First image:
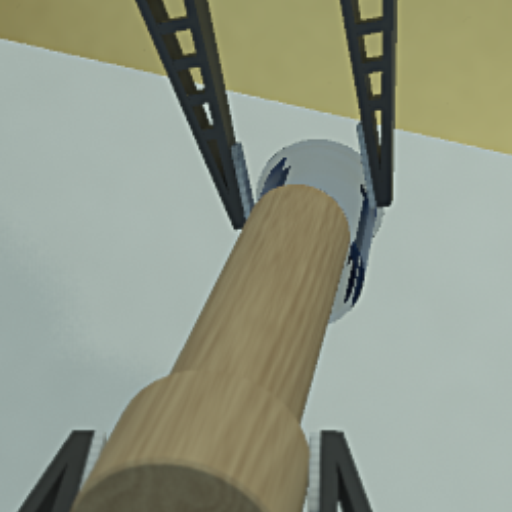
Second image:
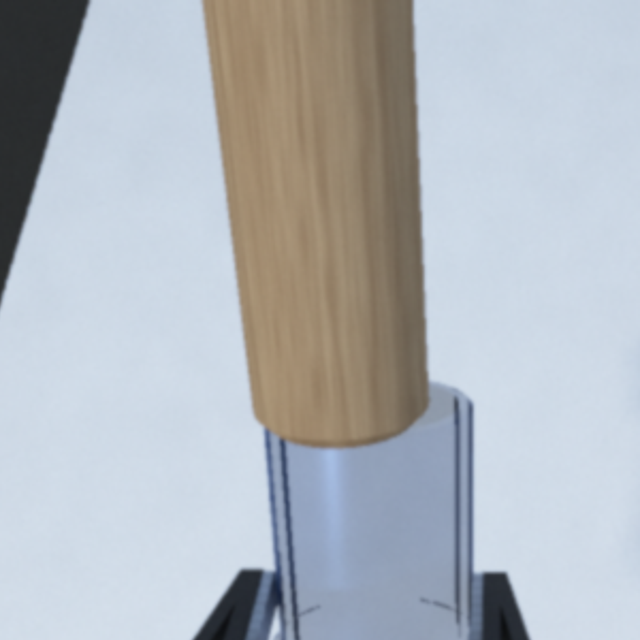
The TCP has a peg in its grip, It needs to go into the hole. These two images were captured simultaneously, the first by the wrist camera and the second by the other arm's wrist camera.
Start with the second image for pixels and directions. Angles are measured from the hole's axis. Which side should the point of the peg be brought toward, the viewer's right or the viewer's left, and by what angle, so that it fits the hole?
The viewer's left, 2°

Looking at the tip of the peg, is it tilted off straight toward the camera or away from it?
Away

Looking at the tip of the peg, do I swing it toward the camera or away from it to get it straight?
Toward

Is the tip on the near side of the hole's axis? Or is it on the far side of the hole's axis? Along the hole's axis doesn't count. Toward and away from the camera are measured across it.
Near side

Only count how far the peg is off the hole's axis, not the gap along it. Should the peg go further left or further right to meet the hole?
right

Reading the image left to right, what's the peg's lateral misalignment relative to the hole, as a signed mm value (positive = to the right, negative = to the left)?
-3.1 mm

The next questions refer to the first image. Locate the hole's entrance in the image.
(300, 273)

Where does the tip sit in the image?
(299, 232)

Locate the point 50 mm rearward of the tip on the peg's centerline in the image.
(257, 342)

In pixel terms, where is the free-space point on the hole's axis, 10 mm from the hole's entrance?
(293, 297)

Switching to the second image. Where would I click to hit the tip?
(342, 418)

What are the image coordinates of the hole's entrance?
(368, 403)

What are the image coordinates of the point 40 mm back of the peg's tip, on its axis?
(311, 35)

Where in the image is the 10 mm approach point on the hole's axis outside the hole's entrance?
(365, 321)

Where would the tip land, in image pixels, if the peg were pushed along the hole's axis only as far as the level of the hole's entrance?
(343, 426)

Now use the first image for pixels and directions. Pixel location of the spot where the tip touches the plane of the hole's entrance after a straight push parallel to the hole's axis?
(299, 230)
